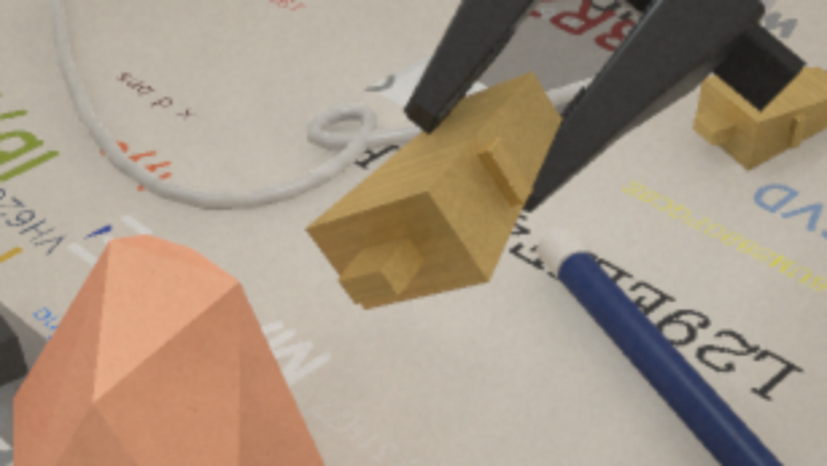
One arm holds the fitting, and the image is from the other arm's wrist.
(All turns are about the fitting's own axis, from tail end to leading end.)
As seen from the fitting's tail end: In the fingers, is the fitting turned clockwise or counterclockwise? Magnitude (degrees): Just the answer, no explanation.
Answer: counterclockwise, 25.6°
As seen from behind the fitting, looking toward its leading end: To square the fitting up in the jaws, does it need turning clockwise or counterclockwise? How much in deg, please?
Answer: clockwise, 25.6°
